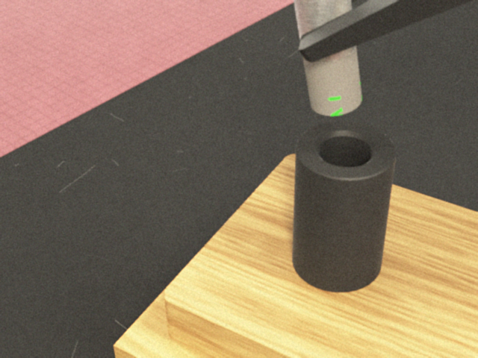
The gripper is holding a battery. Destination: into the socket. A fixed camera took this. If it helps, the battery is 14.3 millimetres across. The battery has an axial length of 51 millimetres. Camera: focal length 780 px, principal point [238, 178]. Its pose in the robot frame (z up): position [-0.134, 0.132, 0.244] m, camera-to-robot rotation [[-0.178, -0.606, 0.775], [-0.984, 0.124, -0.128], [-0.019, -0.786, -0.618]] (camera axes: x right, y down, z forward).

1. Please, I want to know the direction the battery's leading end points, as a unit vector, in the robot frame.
[-0.02, -0.17, -0.99]
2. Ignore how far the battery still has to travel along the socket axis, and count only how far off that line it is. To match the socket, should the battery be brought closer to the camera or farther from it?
Closer
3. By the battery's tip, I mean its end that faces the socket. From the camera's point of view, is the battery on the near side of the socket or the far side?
The far side.
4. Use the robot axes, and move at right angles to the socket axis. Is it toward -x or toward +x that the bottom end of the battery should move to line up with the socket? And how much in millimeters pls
-x, 7 mm
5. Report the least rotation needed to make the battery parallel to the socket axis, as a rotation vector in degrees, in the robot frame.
[10, -1, 0]
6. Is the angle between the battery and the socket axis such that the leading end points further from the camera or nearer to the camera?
further
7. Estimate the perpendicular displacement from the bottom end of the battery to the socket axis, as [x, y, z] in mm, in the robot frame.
[-6.5, -1.6, 0.0]
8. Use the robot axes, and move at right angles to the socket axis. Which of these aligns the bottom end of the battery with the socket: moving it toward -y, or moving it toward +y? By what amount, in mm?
-y, 2 mm
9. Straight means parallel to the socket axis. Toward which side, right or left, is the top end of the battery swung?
left
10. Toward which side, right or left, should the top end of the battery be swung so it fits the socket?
right
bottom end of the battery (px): [336, 102]
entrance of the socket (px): [345, 148]
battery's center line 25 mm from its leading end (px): [325, 22]
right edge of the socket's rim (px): [373, 150]
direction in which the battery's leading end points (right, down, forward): [0.19, 0.77, 0.61]
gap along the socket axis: 12 mm
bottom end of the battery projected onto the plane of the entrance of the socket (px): [333, 135]
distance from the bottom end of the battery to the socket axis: 7 mm
